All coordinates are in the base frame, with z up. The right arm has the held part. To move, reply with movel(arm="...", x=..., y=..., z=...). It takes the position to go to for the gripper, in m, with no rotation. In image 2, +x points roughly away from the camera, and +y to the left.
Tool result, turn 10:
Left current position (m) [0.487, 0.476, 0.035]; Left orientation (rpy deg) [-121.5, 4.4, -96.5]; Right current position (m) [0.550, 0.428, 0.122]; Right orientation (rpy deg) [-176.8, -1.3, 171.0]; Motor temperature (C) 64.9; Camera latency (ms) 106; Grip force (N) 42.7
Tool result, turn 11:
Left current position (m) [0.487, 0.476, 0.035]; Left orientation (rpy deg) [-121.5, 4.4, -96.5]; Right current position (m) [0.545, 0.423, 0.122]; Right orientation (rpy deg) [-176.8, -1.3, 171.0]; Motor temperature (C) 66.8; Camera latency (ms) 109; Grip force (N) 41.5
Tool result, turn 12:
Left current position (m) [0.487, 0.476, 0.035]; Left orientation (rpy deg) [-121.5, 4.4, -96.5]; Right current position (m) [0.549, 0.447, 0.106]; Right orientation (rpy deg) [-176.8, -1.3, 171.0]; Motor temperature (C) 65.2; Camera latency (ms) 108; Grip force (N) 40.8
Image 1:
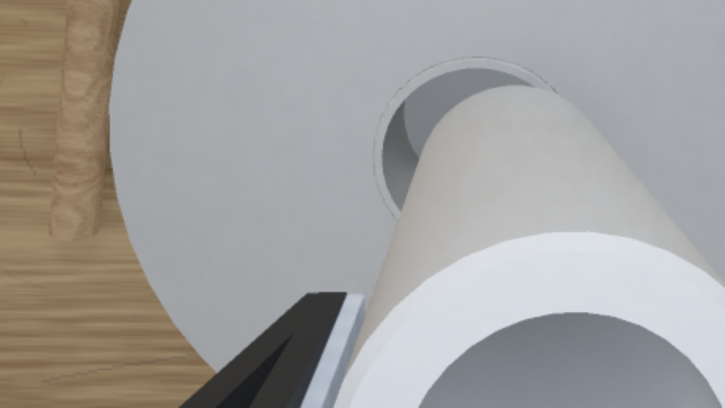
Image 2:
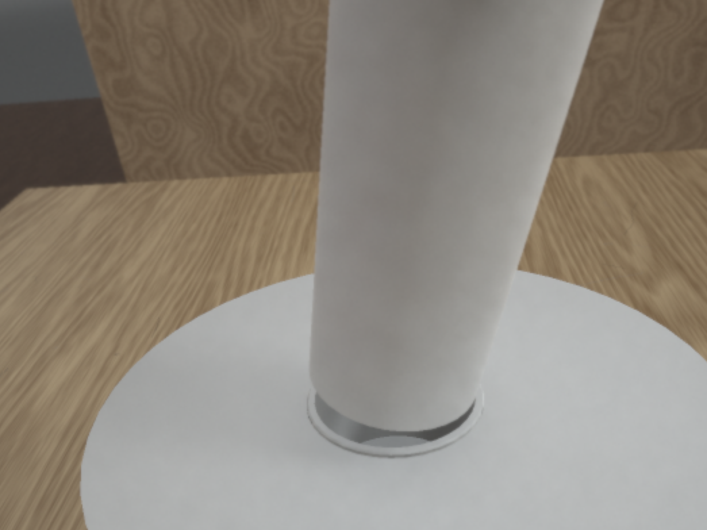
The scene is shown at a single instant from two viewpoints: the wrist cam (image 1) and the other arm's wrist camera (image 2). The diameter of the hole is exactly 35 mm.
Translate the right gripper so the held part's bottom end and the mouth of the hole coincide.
movel(arm="right", x=0.556, y=0.446, z=0.095)
